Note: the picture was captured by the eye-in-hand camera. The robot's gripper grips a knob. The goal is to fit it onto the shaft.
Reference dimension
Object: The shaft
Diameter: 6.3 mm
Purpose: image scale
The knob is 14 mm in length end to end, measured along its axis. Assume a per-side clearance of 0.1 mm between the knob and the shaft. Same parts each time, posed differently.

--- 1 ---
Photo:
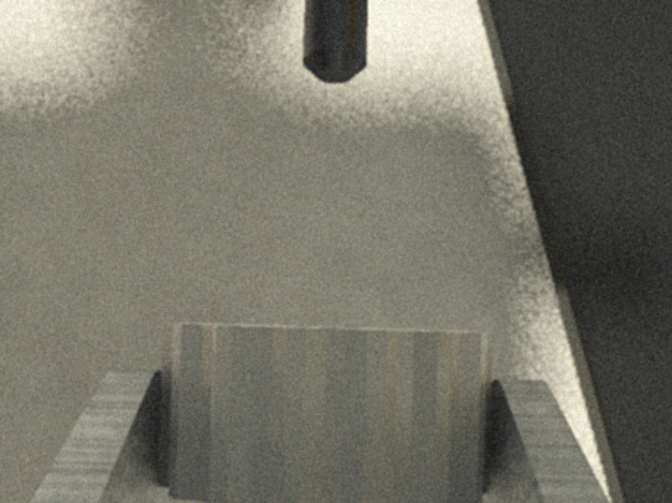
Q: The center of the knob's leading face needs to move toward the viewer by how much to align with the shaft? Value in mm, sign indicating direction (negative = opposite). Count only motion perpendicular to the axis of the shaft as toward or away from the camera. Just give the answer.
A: -2
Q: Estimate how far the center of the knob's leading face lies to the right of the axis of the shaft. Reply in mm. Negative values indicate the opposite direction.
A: 0
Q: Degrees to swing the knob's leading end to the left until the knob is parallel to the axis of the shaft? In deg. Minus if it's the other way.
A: 0
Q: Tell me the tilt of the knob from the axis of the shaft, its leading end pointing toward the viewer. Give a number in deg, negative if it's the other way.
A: 10
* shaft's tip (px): [334, 76]

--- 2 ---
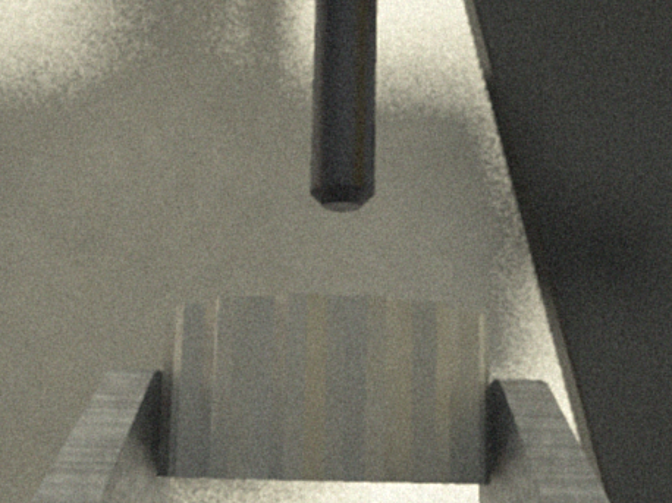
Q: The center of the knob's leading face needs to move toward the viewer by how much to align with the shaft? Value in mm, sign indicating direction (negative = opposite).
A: -3
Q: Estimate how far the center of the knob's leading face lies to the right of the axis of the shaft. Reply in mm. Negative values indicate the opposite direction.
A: -1
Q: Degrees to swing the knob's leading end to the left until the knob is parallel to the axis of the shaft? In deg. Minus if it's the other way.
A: 0
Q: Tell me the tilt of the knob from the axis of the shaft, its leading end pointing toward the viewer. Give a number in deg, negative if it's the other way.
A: 0
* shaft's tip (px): [342, 207]

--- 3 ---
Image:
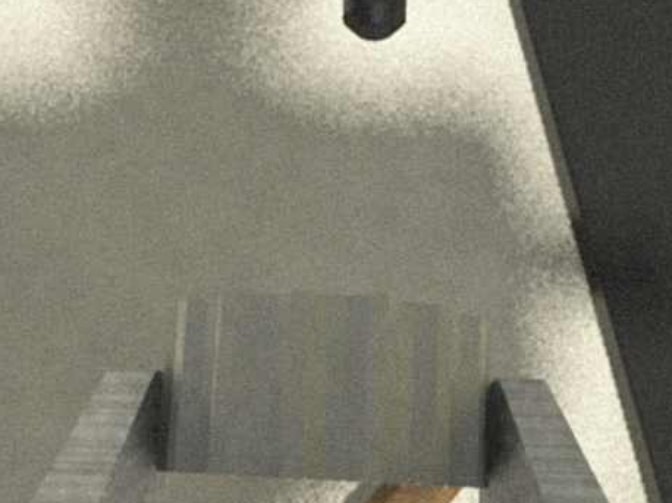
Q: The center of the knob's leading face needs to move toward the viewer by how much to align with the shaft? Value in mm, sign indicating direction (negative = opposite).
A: 0
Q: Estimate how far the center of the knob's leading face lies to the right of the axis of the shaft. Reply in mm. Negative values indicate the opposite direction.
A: -4
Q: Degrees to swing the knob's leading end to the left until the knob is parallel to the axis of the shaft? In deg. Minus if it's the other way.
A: 1
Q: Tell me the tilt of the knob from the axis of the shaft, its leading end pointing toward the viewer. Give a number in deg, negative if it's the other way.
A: 0
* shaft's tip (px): [374, 33]

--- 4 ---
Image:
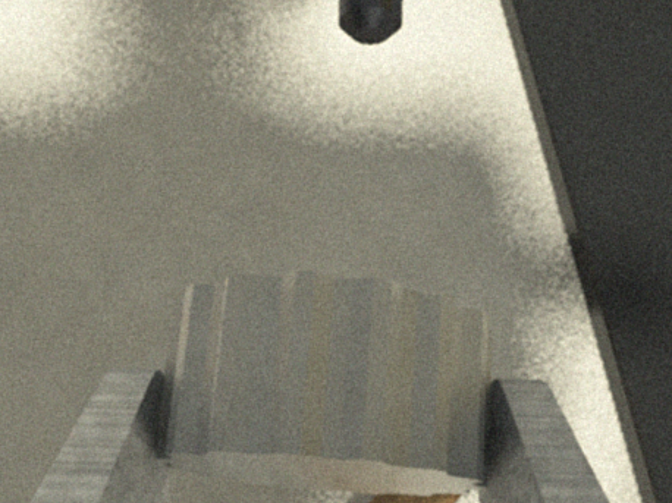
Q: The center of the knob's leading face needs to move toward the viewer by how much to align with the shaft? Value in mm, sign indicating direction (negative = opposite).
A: 2
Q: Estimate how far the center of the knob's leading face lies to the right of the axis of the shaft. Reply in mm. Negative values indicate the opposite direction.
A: -3
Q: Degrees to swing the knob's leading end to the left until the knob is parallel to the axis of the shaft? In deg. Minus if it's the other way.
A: 3
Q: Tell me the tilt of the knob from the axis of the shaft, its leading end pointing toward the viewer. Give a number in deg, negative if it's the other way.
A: -5
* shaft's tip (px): [370, 36]

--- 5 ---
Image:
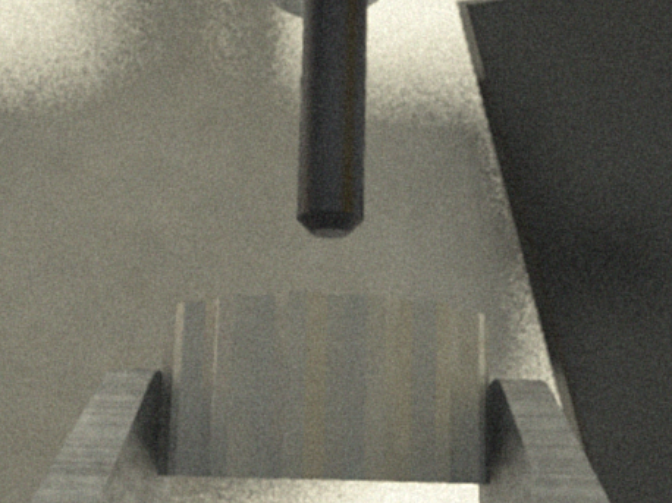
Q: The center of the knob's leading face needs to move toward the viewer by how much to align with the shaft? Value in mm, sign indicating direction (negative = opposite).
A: 0
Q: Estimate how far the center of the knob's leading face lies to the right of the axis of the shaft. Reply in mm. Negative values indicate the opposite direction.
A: 0
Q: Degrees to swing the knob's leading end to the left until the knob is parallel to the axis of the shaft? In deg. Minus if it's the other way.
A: 0
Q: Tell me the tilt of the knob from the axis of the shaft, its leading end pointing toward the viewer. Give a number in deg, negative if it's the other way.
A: 0
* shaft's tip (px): [329, 233]

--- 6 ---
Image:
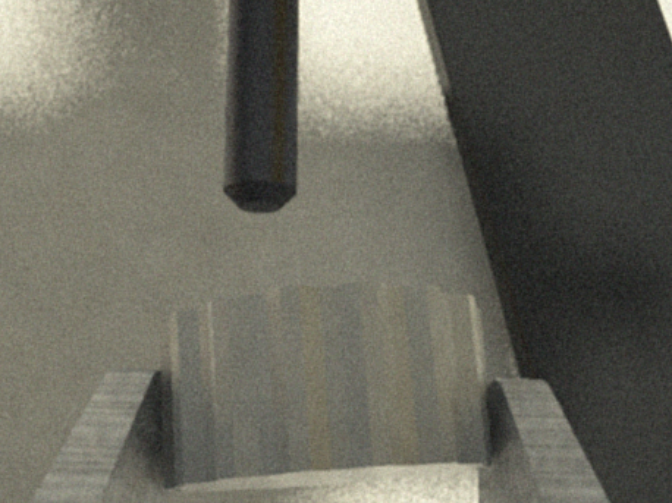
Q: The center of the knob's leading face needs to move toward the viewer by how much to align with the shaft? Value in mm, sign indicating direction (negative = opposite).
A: 8
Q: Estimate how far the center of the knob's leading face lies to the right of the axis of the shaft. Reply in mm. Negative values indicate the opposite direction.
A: 5
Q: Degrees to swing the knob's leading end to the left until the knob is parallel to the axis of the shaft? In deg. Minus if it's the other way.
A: -5
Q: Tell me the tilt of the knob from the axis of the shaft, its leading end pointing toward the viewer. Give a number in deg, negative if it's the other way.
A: -2
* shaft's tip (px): [259, 207]

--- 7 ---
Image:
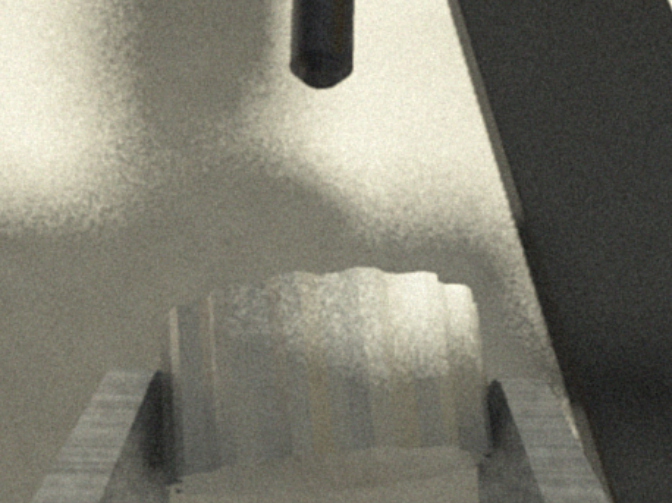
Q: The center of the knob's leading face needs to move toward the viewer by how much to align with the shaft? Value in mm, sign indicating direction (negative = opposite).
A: 3
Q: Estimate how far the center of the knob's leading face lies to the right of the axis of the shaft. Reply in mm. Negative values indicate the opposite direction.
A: 0
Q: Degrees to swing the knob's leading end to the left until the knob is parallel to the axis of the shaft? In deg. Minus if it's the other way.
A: -7
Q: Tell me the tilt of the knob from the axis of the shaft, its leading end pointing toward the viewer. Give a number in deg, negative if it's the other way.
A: 0
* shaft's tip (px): [321, 80]

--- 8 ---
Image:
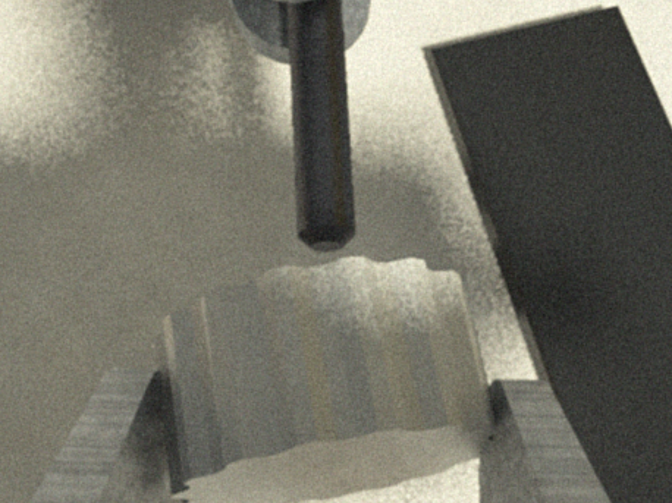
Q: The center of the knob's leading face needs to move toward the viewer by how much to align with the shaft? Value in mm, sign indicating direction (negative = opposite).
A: -10
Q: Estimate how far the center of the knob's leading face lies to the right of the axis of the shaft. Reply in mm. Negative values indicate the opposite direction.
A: -2
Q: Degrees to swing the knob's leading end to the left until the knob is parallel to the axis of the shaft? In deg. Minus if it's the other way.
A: -7
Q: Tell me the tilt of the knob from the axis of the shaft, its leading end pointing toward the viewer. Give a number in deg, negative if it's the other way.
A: -6
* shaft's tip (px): [327, 246]
